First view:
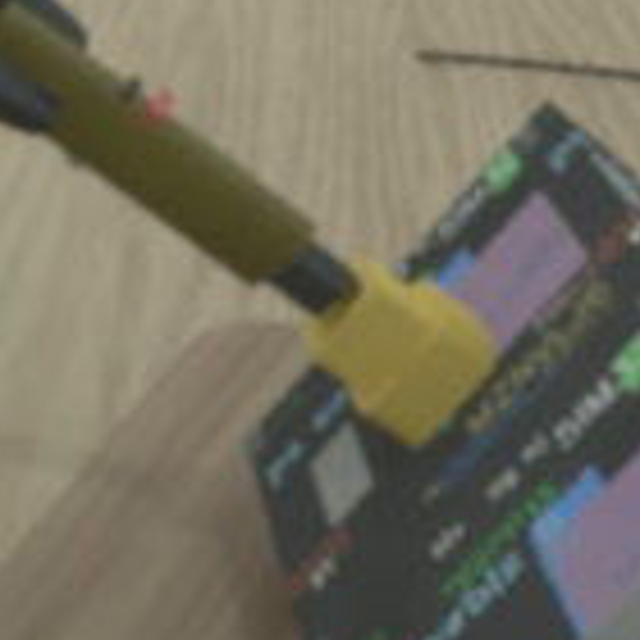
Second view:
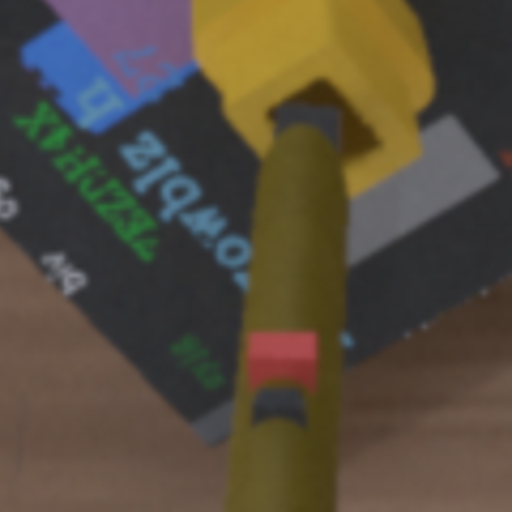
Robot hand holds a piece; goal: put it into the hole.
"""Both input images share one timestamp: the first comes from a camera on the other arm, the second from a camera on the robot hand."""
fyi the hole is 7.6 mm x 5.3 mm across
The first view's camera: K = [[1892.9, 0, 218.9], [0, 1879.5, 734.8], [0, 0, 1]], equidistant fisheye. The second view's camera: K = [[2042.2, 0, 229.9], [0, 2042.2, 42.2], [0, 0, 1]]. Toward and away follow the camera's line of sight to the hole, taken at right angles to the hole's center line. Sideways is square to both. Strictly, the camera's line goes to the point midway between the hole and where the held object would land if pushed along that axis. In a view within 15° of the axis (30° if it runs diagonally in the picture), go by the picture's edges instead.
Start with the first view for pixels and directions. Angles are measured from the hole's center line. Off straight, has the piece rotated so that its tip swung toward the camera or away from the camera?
Toward the camera
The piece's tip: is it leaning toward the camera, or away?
toward
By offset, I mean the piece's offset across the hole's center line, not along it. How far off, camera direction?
0.9 mm too far from the camera.
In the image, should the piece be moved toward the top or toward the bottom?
Bottom
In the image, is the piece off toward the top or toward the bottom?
Top
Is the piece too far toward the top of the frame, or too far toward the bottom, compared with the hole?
Too far toward the top
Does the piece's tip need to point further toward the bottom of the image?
No
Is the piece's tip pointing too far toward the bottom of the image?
Yes
